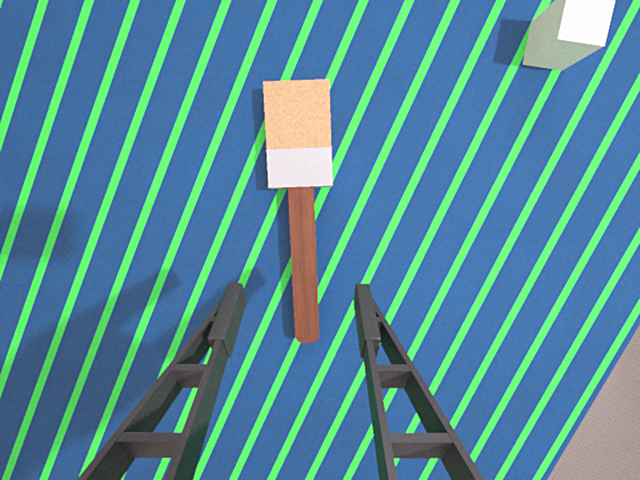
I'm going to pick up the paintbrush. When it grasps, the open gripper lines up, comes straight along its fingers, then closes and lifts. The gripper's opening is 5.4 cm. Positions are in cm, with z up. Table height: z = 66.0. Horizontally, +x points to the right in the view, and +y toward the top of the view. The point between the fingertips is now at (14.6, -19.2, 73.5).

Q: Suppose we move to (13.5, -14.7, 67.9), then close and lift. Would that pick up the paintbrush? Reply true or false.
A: false

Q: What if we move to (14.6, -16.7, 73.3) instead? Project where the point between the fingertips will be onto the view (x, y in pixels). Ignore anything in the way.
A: (299, 240)

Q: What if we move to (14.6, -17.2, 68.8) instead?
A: (304, 241)

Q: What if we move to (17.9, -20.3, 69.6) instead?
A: (355, 291)

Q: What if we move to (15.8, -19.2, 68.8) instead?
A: (322, 271)

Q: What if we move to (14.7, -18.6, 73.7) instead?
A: (301, 282)

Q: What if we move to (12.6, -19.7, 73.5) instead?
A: (259, 303)

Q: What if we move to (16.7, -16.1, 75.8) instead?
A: (347, 234)
